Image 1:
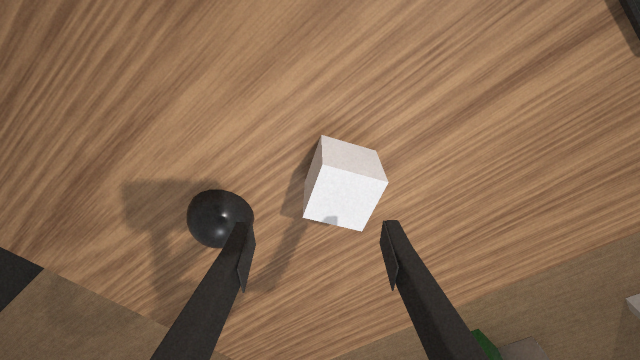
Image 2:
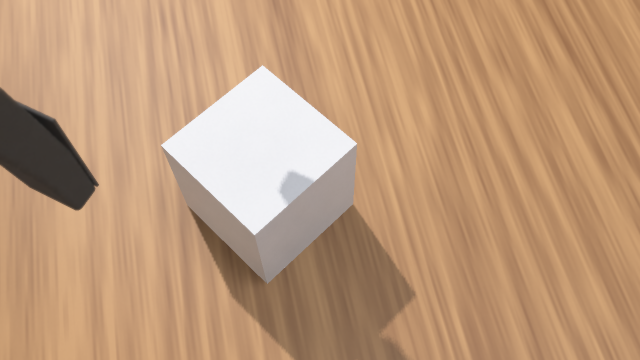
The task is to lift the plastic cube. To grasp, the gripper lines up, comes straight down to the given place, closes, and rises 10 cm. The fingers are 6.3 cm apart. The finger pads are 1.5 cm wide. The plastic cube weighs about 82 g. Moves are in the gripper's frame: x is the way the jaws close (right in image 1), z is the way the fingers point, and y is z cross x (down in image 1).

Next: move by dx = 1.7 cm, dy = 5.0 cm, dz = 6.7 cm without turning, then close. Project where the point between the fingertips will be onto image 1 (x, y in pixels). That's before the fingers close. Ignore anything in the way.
[338, 219]

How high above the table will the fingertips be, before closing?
2.7 cm

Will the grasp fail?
Yes.

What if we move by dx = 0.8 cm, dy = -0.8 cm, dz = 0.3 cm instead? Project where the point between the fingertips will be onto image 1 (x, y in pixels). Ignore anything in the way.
[333, 216]

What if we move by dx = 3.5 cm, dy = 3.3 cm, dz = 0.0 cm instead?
[380, 275]

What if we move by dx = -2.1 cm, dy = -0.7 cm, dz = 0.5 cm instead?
[276, 215]

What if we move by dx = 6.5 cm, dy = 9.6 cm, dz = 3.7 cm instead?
[399, 288]
